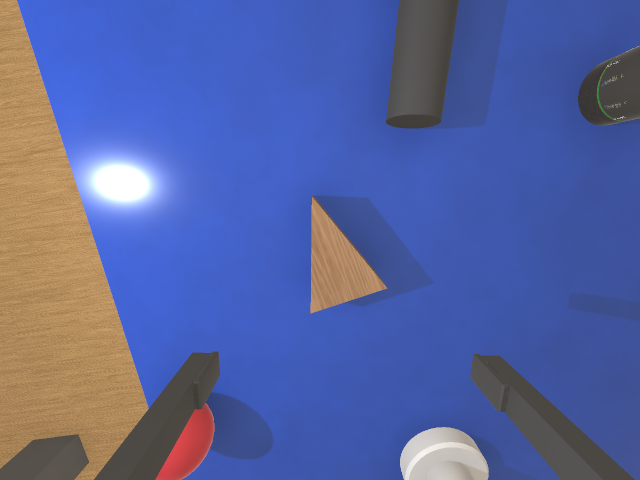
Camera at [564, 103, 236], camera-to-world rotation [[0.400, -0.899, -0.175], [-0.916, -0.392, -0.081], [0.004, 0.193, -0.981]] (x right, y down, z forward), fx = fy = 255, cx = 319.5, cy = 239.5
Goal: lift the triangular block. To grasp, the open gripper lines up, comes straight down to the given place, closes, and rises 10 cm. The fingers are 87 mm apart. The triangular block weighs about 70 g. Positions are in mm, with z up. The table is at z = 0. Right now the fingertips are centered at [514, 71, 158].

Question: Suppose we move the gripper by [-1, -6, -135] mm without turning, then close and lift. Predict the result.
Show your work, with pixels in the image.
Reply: Open fingertips: [285, 262] and [385, 263]
Their height above the table: 23 mm
Way in: clear.
The fingers overlap it by 15 mm from their tips.
Width at the pads: 49 mm
Once gripped, the pads press on it about 20° from head-on.
Weight: about 70 g
Center of mass: [335, 261], 4 mm horizontally from the middle of where it's gripped
The pads can hold that.
Answer: It's held firmly, and lifts cleanly.

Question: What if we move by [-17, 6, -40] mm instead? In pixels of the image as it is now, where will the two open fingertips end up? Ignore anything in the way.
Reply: [226, 333] and [397, 335]

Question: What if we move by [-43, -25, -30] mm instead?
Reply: [261, 411] and [435, 413]

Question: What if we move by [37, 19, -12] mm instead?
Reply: [215, 237] and [456, 240]

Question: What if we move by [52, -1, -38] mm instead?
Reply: [292, 215] and [482, 218]

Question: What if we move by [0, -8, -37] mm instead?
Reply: [264, 318] and [441, 320]

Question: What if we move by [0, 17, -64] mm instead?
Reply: [234, 280] and [382, 281]

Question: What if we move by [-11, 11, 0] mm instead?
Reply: [178, 377] and [426, 379]

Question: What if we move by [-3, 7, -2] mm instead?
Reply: [199, 359] and [446, 362]
